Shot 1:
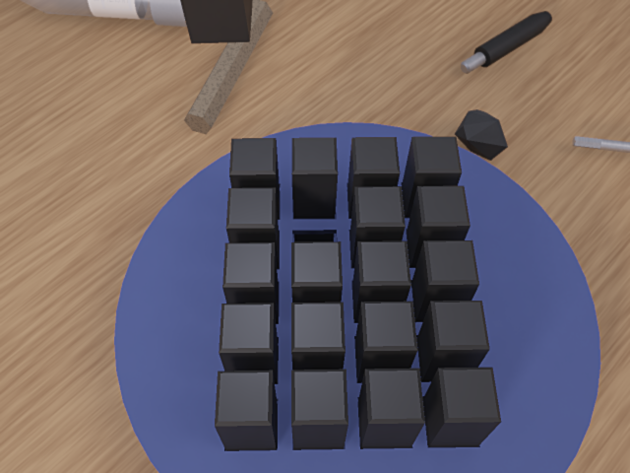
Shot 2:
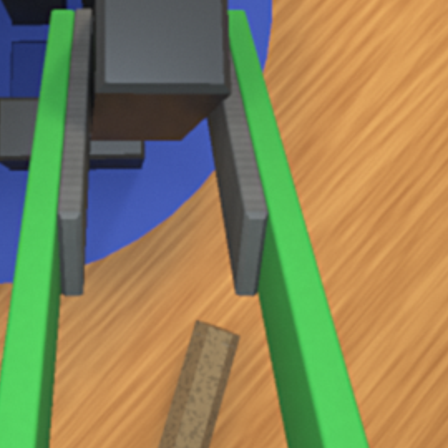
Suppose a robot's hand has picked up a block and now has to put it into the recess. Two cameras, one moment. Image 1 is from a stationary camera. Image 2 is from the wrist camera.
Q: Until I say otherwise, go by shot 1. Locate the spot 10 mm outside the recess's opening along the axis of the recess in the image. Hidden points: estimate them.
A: [315, 233]
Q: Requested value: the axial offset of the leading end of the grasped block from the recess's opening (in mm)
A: 75.8
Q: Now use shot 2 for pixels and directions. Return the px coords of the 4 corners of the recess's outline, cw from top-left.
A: [11, 41], [67, 40], [67, 95], [10, 96]
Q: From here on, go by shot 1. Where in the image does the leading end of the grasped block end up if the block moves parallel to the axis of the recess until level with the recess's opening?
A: [247, 196]
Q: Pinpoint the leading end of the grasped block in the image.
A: [223, 25]
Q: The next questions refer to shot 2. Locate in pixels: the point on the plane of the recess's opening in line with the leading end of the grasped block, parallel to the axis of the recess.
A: [128, 147]
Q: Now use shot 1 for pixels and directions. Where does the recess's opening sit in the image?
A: [314, 249]
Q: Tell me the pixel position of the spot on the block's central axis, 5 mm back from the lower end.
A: [220, 8]
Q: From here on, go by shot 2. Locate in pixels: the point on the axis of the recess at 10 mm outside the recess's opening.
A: [35, 60]
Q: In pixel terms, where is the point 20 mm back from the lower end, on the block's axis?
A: [145, 72]
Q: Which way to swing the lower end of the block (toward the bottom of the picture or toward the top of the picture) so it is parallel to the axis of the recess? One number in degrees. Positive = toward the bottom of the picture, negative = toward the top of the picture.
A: 0
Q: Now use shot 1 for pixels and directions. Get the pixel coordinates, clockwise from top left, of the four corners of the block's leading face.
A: [200, 8], [249, 7], [246, 42], [196, 43]
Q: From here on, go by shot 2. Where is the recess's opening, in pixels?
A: [39, 68]
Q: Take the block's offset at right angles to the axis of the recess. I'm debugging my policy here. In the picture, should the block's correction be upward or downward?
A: Upward
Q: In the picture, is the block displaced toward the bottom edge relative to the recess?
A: Yes
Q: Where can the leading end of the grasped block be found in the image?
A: [135, 97]
